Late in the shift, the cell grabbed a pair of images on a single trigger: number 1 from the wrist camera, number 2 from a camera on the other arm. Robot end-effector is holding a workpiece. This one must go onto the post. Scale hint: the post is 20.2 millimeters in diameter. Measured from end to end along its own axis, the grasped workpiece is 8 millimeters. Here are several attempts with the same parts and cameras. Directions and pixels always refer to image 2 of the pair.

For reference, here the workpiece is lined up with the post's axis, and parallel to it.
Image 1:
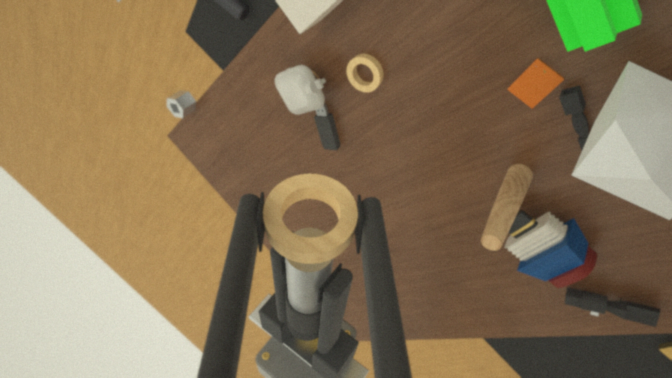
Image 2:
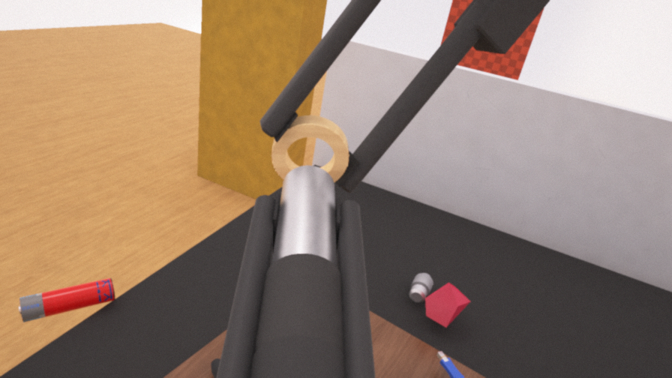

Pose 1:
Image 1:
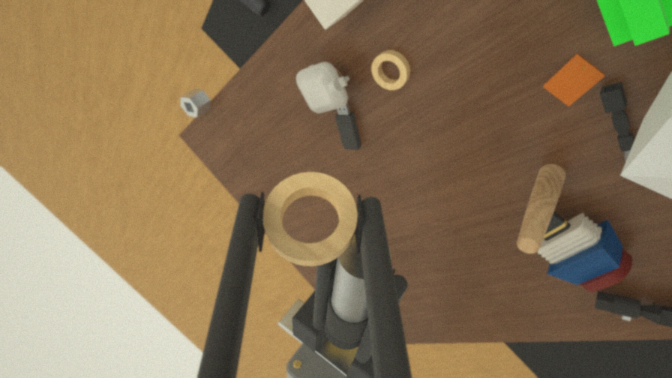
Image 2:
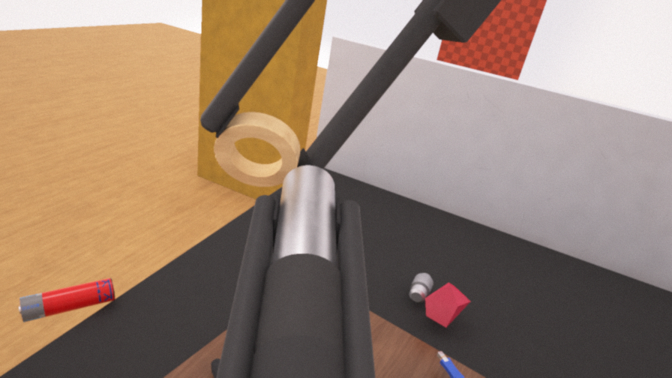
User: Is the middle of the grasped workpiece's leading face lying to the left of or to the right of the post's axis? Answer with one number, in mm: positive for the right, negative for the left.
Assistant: -22.1

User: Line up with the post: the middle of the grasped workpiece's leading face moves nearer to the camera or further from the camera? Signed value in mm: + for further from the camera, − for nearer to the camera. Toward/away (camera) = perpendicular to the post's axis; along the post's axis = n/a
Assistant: +3.6

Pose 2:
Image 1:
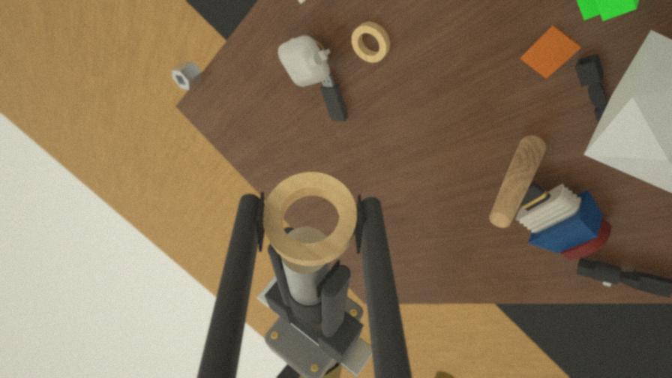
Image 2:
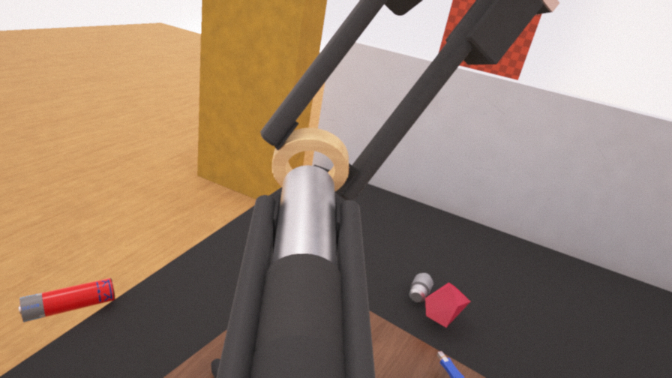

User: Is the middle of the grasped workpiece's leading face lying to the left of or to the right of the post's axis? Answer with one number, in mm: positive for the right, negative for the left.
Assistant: +0.3

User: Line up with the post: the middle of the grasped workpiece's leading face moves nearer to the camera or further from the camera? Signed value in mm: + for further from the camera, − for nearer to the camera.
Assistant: -4.5
